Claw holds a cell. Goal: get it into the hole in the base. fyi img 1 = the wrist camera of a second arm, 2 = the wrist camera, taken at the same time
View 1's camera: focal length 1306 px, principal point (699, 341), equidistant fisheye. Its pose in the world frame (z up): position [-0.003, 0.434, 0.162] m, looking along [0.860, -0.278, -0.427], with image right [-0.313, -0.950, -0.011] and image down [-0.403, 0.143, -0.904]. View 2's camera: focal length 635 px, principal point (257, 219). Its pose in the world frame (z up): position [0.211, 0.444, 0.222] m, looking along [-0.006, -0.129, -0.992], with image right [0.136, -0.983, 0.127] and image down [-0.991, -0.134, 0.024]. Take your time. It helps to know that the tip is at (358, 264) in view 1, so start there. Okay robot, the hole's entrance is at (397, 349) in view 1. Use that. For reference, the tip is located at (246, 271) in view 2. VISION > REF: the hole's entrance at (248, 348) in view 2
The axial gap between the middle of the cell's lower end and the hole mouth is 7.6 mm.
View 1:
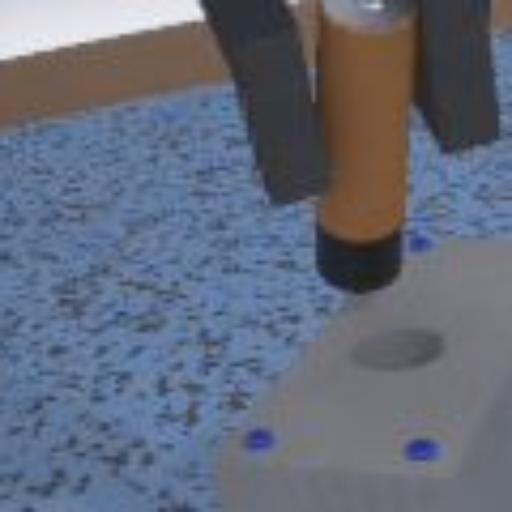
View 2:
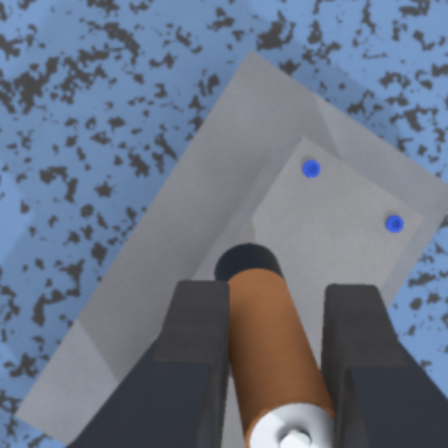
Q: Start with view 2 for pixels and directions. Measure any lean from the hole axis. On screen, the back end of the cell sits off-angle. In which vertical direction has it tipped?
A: Down
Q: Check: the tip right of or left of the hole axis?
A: Left
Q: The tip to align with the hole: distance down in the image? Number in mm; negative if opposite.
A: 18.5
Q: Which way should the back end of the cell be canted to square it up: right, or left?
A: It should be canted left.
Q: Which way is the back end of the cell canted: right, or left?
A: It's canted right.
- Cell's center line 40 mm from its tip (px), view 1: (365, 62)
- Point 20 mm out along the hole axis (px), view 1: (383, 226)
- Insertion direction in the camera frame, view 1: [0.01, 0.90, 0.43]
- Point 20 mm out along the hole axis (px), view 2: (259, 371)
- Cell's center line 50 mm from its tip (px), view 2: (293, 438)
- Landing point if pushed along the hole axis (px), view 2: (243, 268)
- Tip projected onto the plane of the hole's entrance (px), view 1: (364, 307)
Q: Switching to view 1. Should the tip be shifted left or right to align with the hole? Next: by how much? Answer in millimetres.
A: Right, 4.5 mm
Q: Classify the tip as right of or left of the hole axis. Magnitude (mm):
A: Left, 4.5 mm
